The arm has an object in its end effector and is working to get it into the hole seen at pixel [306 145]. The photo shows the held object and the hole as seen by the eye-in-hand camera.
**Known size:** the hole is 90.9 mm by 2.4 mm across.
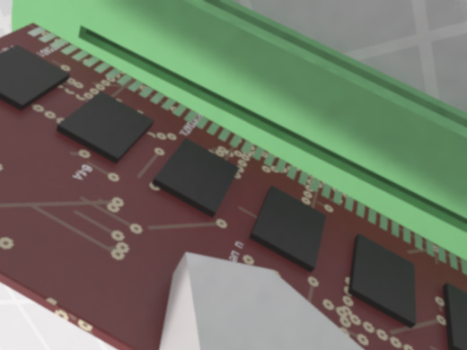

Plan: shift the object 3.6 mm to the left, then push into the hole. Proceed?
No. That move goes the wrong way. Turn the object 3 degrees anticlockwise, as seen from its back end. Shift the object 3.6 mm to the right. Then push it straight in.
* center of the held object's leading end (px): (275, 160)
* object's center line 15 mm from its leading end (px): (254, 210)
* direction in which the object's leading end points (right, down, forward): [0.34, -0.55, 0.77]
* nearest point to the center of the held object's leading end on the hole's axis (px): (296, 170)
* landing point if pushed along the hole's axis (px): (287, 136)
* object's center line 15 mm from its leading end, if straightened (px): (250, 211)
